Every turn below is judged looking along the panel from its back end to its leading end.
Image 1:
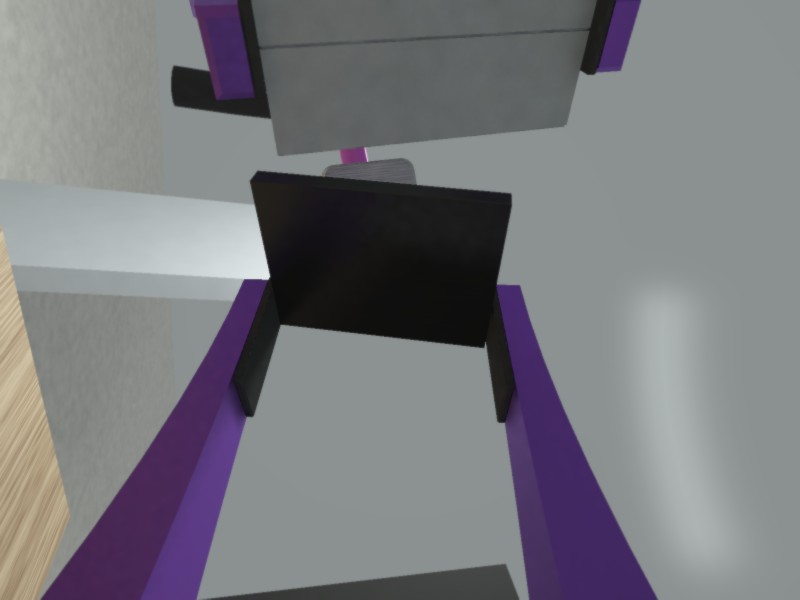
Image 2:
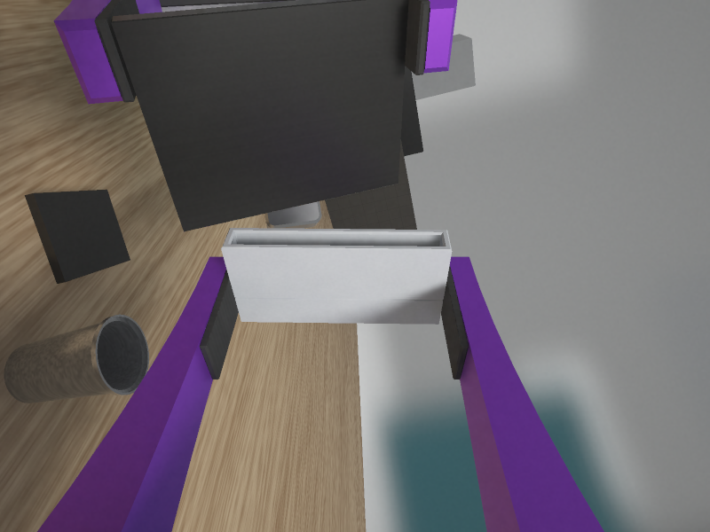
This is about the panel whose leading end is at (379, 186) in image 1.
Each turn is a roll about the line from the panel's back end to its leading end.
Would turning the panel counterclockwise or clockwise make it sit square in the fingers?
Clockwise
